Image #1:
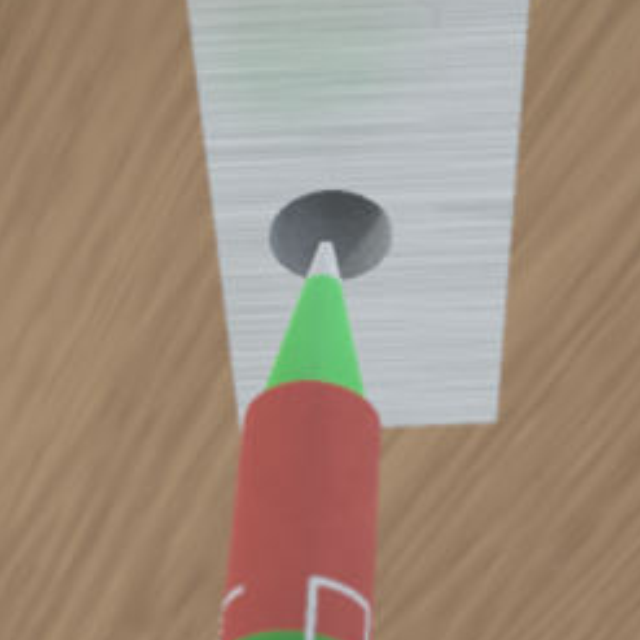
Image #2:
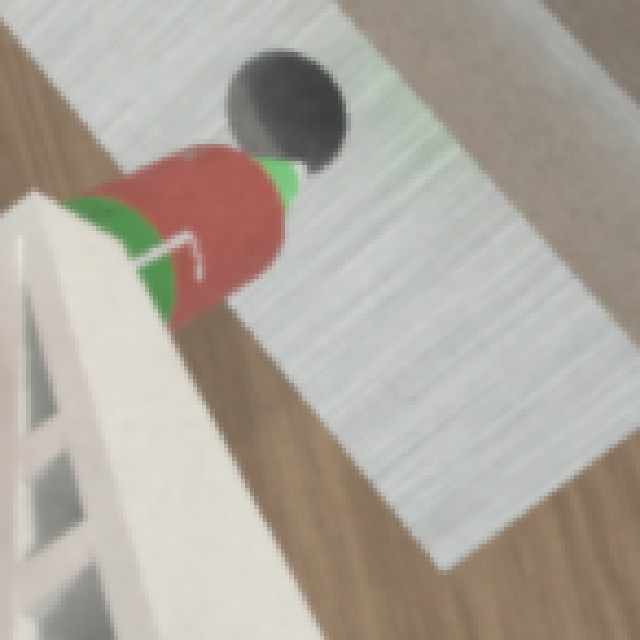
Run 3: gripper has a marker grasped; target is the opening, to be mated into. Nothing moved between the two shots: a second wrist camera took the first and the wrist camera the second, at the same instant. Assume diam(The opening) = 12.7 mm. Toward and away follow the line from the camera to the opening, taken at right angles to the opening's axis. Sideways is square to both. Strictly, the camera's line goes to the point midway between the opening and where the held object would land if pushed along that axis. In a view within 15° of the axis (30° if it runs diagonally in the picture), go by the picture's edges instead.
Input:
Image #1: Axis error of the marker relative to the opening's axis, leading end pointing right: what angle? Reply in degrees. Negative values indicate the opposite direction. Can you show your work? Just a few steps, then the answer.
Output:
Leading end at (326, 246)
30 mm back along its center line: (307, 492)
If it were straight, that would be at (332, 494)
The difference has a component of 25.3 px left
At about 11.68 px/mm, that's 25.3 / 11.68 = 2.2 mm
Its rear end leans asin(2.2 / 30) = 4° that way, so its leading end points right
So: 4

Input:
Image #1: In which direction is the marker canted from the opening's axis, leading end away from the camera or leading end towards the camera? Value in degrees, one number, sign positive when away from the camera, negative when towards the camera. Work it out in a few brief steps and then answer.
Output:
Leading end at (326, 246)
30 mm back along its center line: (307, 492)
If it were straight, that would be at (332, 494)
The difference has a component of 1.6 px towards the camera
At about 7.11 px/mm, that's 1.6 / 7.11 = 0.2 mm
Its rear end leans asin(0.2 / 30) = 0° that way
So: 0

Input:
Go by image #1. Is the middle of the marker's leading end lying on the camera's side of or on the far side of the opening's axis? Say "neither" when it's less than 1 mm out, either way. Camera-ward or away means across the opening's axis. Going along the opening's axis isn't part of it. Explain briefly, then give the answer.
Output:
Image #1: leading end at (326, 246), opening at (330, 237)
Image #2: leading end at (299, 169), opening at (285, 113)
Let g be the gap along the axis, d the offset away from image #1's camera, and s the offset to the right in image #1
s ≈ -0.5 mm
In image #1 it looks 0.8 mm out along the axis: 0.69 g + 0.72 d = 0.8
In image #2 it looks 5.2 mm across the axis (down is positive): -0.97 d + 0.23 s = 5.2
Solving: g = 6.9 mm, d = -5.5 mm
So: camera's side

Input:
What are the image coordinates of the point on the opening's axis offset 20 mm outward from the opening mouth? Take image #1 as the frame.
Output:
(335, 386)

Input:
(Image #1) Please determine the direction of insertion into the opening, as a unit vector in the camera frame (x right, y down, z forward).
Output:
[0.00, -0.81, 0.59]

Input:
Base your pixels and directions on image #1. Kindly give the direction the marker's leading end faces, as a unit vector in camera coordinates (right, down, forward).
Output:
[0.07, -0.81, 0.59]

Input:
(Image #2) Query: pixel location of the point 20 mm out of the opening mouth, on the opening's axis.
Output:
(202, 154)

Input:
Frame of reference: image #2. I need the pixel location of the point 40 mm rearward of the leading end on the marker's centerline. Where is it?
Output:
(139, 256)

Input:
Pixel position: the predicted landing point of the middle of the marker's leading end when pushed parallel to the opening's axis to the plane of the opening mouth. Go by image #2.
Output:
(326, 155)

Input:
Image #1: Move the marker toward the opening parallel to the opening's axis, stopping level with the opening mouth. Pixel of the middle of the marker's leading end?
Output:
(324, 196)

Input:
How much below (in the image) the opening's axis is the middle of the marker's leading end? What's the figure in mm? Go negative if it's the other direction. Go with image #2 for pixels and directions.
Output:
5.2
